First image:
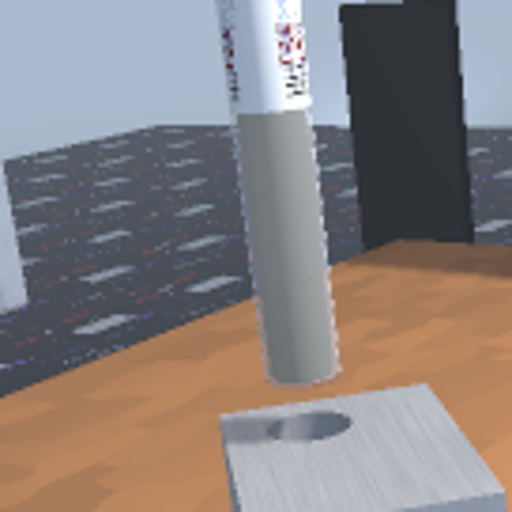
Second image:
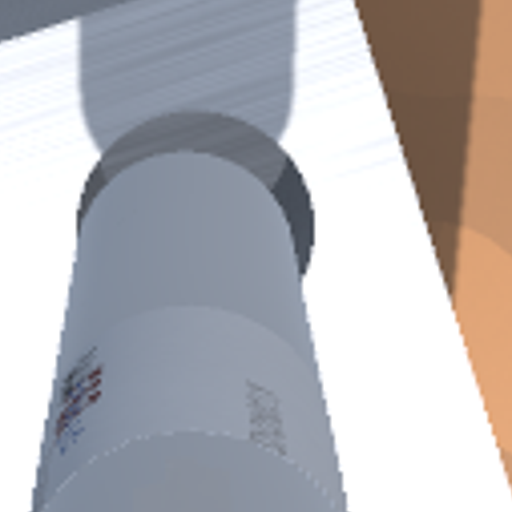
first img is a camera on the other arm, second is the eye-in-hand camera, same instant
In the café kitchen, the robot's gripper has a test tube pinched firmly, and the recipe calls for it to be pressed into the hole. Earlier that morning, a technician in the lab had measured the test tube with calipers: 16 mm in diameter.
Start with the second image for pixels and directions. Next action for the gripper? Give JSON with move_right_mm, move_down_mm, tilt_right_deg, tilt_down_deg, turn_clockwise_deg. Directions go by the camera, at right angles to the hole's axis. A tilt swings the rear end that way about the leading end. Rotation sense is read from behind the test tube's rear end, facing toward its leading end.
{"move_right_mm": 0.8, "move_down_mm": 0.0, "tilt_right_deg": 0, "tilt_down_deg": 0, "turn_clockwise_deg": 0}
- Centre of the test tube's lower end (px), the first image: (303, 378)
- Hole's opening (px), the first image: (309, 426)
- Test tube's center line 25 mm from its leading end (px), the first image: (289, 262)
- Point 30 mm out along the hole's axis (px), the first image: (293, 290)
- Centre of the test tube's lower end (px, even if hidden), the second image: (184, 257)
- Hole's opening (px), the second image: (195, 229)
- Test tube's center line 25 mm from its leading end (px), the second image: (186, 328)
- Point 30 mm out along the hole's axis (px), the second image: (198, 309)
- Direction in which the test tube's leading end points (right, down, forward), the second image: [0.00, -0.16, 0.99]
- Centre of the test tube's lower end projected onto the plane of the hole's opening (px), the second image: (184, 229)
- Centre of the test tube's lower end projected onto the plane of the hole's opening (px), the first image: (309, 427)
